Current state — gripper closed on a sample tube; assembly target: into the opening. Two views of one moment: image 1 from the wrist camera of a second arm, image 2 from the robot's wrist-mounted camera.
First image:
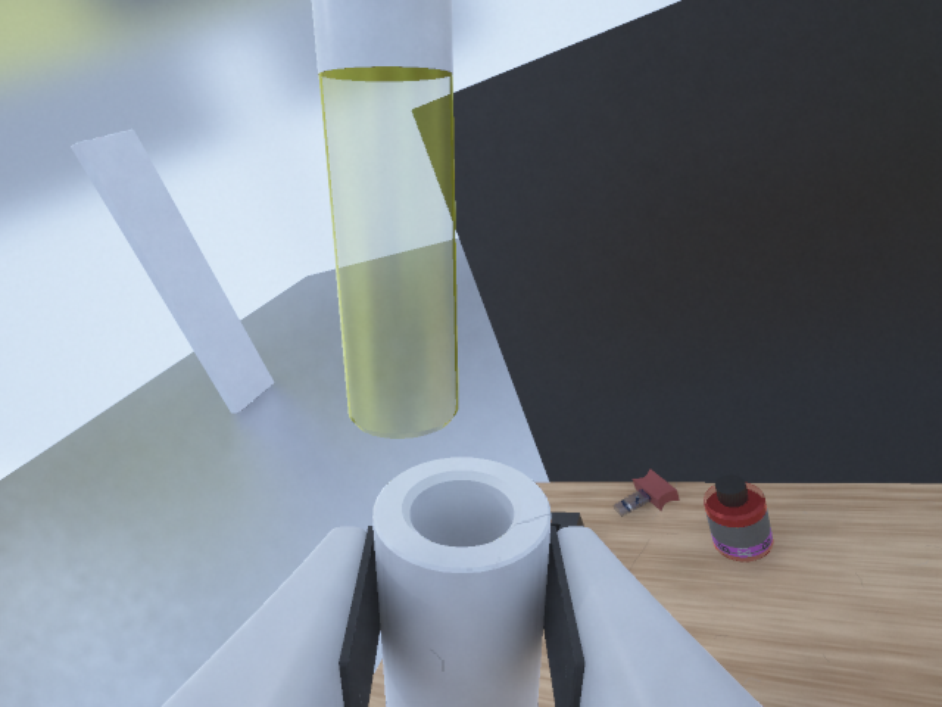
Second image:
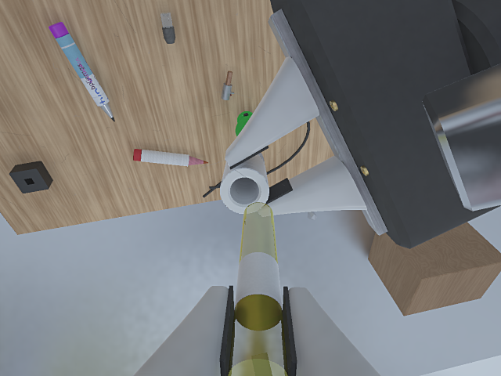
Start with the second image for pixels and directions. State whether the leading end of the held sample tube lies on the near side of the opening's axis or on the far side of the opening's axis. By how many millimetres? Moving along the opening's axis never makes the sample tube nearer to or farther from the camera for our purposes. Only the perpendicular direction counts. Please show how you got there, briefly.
The second image: tip at (258, 214), opening at (244, 191)
The first image: tip at (404, 414), opening at (461, 504)
Let g be the gap along the axis, d the offset away from the second image's camera, and s the offset to the right in the second image
s ≈ 6.3 mm
In the second image it looks 10.0 mm out along the axis: 0.38 g + 0.92 d - 0.05 s = 10.0
In the first image it looks 10.6 mm out along the axis: 0.79 g + 0.29 d - 0.54 s = 10.6
Solving: g = 16.0 mm, d = 4.6 mm
=> 4.6 mm to the far side
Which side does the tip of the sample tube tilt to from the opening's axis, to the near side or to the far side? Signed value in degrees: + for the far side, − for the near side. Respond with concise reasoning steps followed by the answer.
Tip at (258, 214)
50 mm back along its center line: (258, 294)
If it were straight, that would be at (263, 290)
The difference has a component of 4.7 px to the far side
At about 2.72 px/mm, that's 4.7 / 2.72 = 1.7 mm
Its back end leans asin(1.7 / 50) = 2° that way, so its tip points to the near side
=> -2
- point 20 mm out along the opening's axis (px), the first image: (461, 373)
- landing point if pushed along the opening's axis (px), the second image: (257, 200)
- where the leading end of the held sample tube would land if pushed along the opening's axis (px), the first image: (408, 521)
